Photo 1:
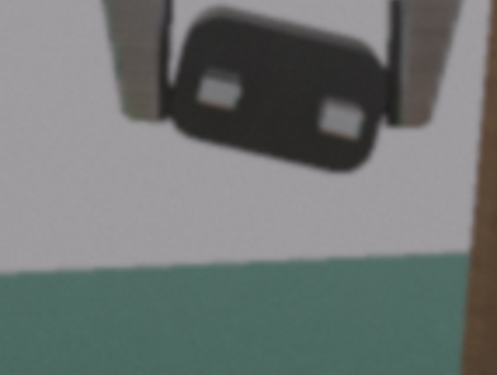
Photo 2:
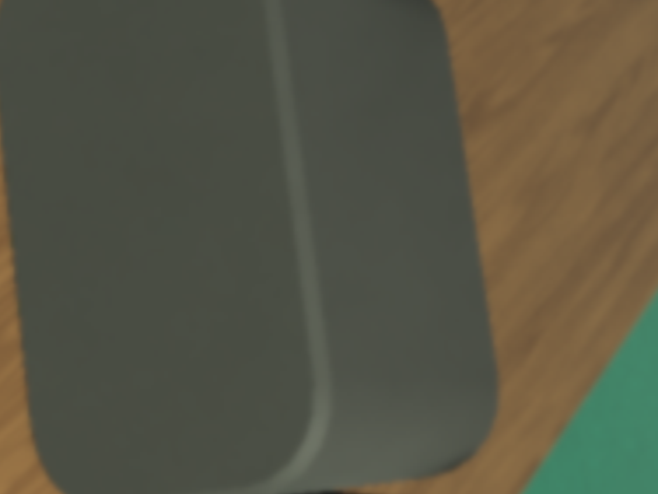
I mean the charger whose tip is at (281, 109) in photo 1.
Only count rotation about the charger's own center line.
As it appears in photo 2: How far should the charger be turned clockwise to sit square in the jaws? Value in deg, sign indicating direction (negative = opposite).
12
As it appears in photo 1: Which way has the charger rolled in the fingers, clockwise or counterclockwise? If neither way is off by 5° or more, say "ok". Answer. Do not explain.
clockwise
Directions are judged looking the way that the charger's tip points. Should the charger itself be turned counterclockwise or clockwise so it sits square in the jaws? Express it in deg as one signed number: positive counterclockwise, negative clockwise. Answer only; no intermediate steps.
-12
